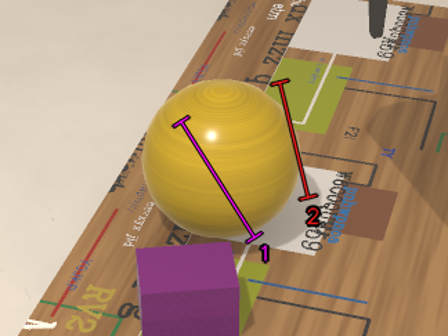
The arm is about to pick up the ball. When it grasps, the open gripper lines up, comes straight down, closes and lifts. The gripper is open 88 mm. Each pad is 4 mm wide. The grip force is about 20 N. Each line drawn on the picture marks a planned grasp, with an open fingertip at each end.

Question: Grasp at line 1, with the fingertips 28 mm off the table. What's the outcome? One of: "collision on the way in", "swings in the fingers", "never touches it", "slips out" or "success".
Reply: success
